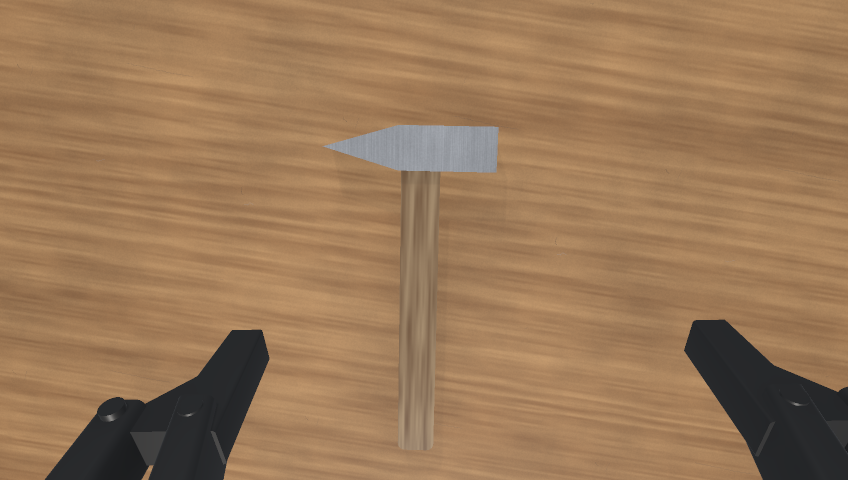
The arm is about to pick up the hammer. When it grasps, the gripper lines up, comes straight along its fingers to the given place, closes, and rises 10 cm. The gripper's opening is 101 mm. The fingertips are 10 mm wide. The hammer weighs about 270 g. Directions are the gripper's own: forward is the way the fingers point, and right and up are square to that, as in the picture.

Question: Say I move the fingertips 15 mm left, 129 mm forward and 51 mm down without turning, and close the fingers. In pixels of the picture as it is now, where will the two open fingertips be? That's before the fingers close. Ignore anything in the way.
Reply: (328, 252) and (519, 247)

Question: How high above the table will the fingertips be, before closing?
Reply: 6 mm

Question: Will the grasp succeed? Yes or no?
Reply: Yes
